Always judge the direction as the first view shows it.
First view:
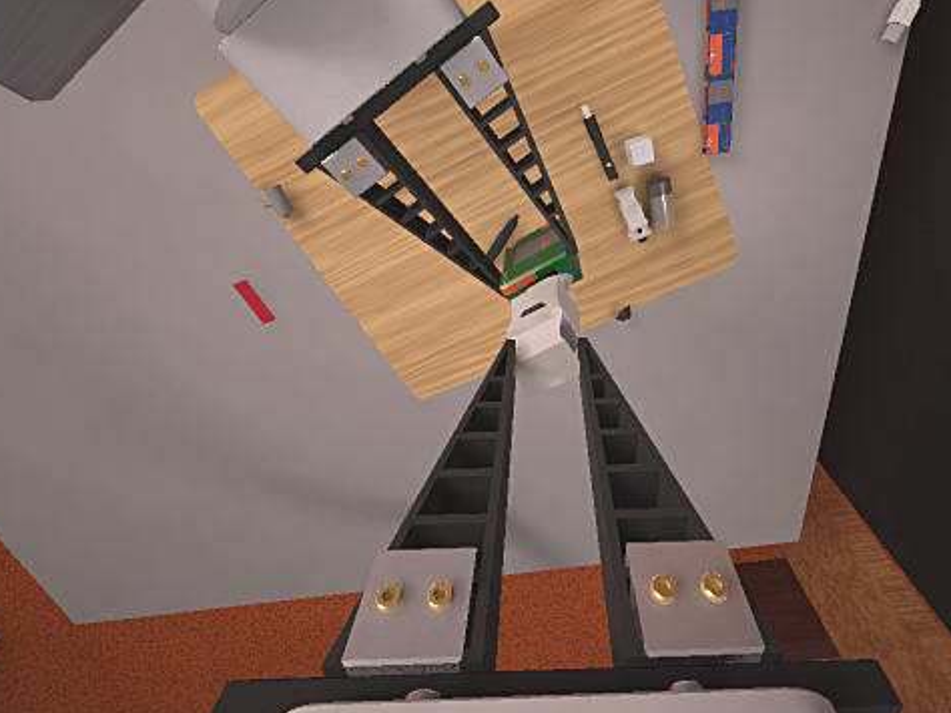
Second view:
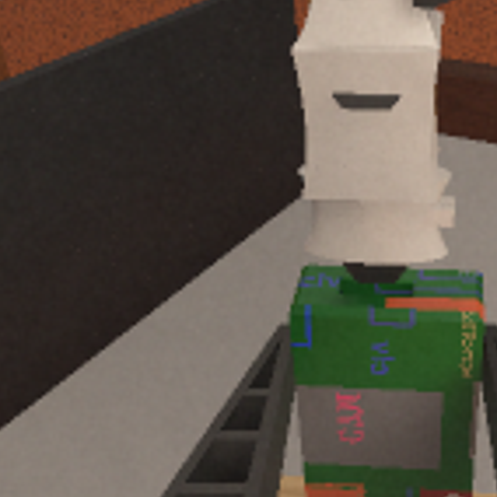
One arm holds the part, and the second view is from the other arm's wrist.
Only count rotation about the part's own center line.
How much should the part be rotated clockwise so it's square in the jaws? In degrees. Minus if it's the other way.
28.9
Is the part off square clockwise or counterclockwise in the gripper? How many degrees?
Counterclockwise, 28.9°
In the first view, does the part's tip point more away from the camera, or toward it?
Away
